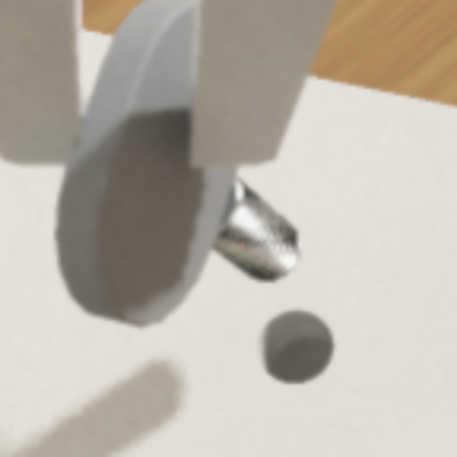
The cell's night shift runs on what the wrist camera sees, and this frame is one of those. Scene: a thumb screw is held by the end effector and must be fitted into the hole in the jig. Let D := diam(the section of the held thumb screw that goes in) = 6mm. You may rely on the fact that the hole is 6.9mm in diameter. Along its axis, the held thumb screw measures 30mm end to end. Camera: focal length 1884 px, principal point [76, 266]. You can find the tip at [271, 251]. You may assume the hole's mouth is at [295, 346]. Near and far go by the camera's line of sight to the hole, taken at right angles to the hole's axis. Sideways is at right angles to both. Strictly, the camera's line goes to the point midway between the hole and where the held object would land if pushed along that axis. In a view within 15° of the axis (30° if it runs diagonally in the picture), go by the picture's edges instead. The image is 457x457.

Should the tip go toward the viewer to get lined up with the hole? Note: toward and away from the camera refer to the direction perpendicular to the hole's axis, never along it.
Yes
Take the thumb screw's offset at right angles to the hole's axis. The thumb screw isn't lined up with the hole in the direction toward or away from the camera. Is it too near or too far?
Too far
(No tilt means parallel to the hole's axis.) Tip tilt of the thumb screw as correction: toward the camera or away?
As correction, the tip should be tilted 7.6° away from the camera.
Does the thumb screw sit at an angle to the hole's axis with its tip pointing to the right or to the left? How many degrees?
12.8 degrees right
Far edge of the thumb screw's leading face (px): [259, 224]
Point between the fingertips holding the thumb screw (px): [137, 142]
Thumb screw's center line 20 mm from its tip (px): [167, 167]
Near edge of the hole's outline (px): [311, 380]
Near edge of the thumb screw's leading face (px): [283, 279]
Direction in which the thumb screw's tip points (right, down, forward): [0.48, 0.32, 0.82]
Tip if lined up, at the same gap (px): [279, 314]
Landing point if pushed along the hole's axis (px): [287, 286]
